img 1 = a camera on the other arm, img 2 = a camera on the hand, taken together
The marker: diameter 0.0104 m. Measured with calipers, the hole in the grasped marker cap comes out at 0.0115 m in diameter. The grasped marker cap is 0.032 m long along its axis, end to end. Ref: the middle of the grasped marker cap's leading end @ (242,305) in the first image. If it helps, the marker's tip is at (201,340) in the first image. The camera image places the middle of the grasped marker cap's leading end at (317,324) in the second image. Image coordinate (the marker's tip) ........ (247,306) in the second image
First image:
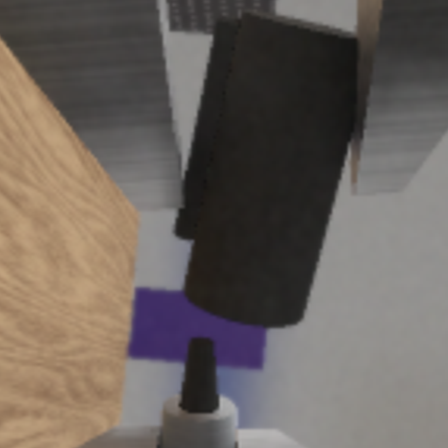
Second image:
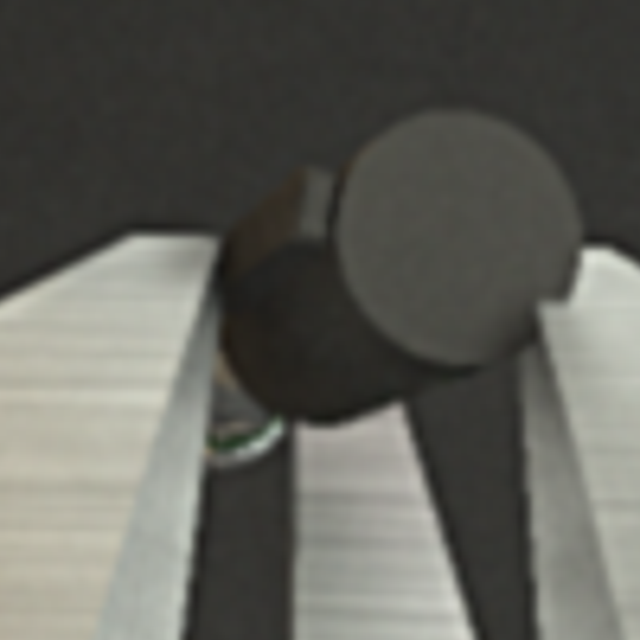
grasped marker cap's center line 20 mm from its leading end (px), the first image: (283,136)
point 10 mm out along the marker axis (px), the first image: (204,261)
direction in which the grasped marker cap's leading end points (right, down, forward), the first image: [-0.20, 0.88, 0.43]
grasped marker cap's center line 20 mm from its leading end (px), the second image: (400,273)
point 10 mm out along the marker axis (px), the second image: (255,279)
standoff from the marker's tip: 5.4 mm
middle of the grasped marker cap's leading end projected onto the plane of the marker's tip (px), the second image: (311,337)
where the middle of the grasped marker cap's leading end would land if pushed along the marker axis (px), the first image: (240,348)
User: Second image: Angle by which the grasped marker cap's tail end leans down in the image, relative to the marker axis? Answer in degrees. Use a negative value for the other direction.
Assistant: +1
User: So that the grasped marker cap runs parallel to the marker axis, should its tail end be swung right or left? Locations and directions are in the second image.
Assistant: left
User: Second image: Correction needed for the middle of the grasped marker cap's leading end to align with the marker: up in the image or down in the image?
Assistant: up
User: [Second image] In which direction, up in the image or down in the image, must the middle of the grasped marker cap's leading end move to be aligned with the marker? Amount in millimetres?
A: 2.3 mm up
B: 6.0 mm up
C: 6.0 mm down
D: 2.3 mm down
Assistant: A
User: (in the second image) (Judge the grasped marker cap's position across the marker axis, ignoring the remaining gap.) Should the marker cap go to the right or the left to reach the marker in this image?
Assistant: The left
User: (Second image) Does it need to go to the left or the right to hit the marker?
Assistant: left
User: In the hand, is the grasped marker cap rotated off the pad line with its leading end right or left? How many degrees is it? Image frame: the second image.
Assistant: 16 degrees left
